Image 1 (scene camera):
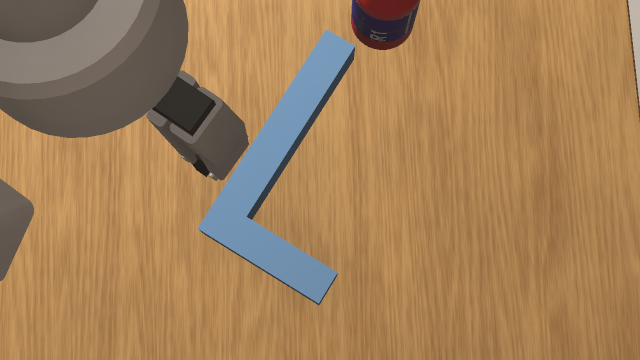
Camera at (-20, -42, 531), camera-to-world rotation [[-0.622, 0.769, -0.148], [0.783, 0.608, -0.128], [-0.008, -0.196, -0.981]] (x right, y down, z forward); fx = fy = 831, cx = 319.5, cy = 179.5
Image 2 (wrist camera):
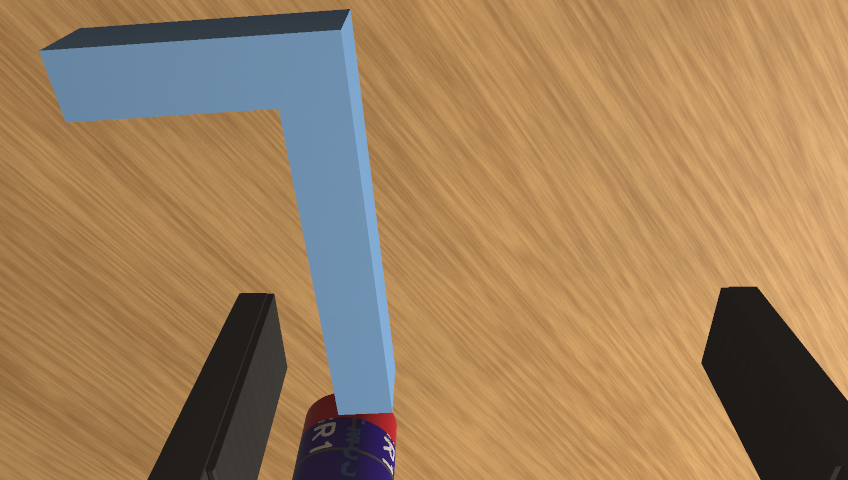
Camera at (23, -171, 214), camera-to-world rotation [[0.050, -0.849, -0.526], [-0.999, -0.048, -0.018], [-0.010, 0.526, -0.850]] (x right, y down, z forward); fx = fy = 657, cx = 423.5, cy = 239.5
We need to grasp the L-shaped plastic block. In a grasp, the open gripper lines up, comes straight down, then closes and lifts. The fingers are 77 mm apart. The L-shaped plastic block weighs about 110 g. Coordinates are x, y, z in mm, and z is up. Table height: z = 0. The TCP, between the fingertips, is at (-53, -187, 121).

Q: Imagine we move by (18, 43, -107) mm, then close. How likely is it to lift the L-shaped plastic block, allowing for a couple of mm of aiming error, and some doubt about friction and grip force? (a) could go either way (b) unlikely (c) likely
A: b

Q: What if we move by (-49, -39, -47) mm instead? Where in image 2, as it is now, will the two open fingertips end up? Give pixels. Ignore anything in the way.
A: (463, 363) and (738, 360)

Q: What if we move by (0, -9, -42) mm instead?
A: (354, 218) and (683, 212)

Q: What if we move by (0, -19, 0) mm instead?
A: (386, 336) and (815, 331)

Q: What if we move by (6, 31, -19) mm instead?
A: (142, 238) and (527, 232)

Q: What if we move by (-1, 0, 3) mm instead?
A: (278, 348) and (714, 343)

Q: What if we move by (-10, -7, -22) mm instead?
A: (334, 302) and (689, 298)

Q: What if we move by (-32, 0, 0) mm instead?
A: (291, 451) and (666, 448)
